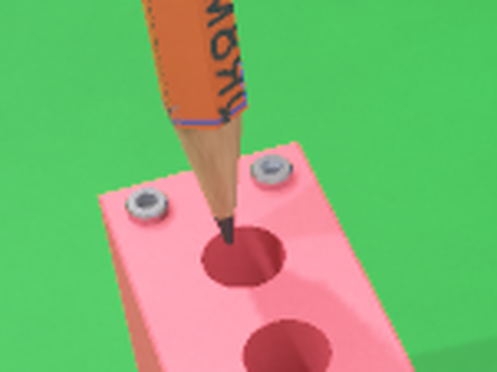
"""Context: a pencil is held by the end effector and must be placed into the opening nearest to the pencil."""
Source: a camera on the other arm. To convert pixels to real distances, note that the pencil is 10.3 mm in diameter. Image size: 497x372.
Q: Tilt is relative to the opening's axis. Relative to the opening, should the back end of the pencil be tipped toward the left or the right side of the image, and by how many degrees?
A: Toward the right side, 2.3 degrees
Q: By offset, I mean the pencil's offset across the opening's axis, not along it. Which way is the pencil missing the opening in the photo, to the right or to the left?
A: It's missing it to the left.
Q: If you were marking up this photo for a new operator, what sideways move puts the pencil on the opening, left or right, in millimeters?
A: Right, 2 mm
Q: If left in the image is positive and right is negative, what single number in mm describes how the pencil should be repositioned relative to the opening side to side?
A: -2 mm
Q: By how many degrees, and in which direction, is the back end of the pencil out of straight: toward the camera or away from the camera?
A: 7.9°, away from the camera
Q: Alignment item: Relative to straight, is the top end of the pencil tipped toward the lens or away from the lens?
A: The top end is tipped 7.9° away from the lens.
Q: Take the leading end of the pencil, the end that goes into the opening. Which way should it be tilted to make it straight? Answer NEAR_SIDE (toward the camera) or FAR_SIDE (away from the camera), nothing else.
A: FAR_SIDE
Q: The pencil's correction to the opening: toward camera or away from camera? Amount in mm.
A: Toward camera, 3 mm.
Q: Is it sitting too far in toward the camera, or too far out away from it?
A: Too far out away from it
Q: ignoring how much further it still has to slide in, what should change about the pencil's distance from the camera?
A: make it closer
